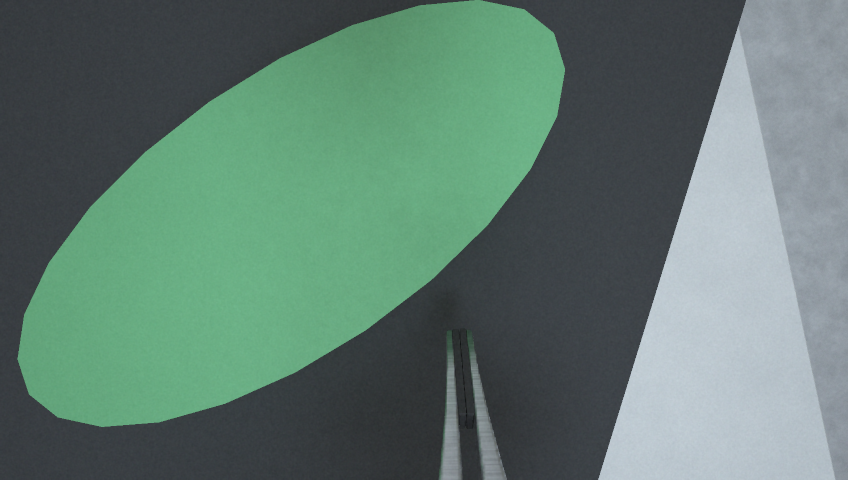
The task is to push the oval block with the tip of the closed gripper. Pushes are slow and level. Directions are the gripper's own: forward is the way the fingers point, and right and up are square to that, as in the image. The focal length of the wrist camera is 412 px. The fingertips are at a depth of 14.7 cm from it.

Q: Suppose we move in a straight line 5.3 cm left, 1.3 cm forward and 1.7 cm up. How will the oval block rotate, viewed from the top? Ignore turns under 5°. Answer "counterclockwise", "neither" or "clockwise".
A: clockwise

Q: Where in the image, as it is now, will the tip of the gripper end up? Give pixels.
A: (307, 279)

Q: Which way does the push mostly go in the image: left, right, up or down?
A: left

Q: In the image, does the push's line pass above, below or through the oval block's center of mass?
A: Below it
